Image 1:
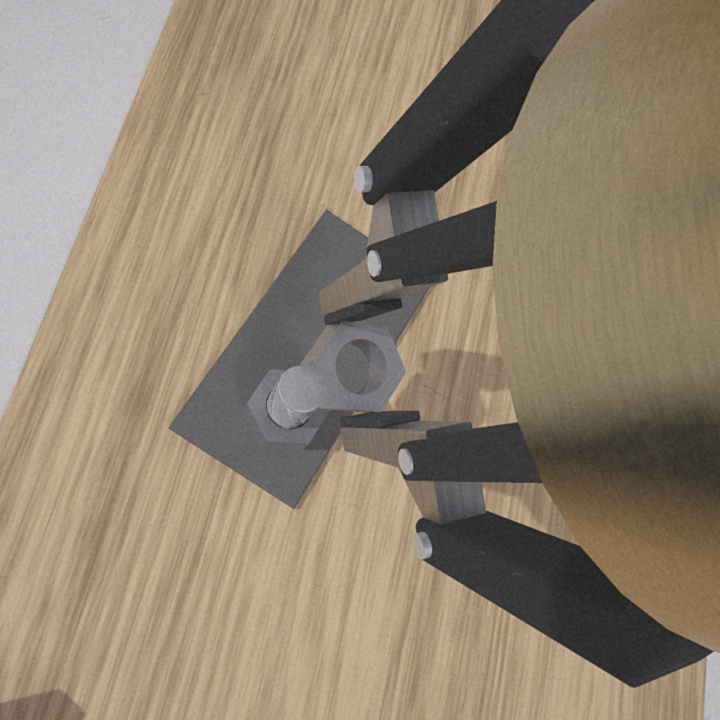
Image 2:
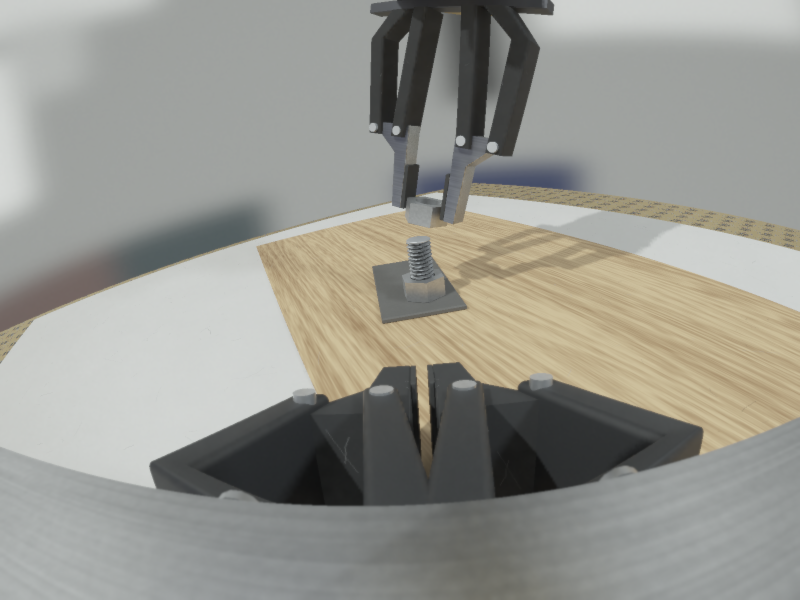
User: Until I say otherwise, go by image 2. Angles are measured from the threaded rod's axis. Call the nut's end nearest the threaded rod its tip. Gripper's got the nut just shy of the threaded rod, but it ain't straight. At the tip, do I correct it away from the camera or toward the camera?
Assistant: Toward
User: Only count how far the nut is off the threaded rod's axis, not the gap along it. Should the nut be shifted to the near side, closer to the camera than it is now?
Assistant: Yes
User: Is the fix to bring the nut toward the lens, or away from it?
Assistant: Toward the lens, 8 mm.
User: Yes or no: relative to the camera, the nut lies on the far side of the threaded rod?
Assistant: Yes
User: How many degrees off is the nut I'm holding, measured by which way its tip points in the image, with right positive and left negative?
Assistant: -14°
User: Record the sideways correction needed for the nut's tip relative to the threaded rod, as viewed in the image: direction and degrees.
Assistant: Right, 14°
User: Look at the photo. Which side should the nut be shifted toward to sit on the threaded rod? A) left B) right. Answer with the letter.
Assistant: A
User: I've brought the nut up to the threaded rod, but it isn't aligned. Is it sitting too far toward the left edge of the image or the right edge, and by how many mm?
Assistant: The right edge, 5 mm
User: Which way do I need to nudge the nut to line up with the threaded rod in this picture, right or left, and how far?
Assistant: Left, 5 mm
